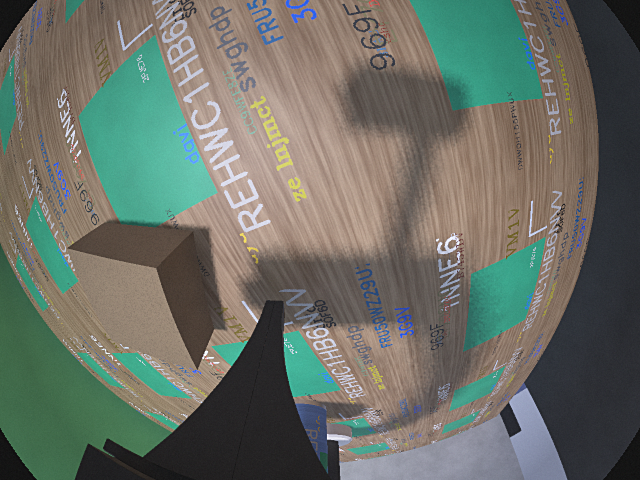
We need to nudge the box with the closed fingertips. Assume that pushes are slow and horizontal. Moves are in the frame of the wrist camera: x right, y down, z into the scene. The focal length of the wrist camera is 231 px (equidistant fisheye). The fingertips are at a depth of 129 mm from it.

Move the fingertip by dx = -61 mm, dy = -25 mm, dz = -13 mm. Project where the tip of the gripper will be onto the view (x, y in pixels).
(171, 262)

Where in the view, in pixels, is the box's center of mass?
(141, 295)

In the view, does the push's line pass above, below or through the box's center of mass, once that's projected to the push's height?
Above it

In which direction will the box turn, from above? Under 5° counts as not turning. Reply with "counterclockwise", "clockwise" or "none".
counterclockwise
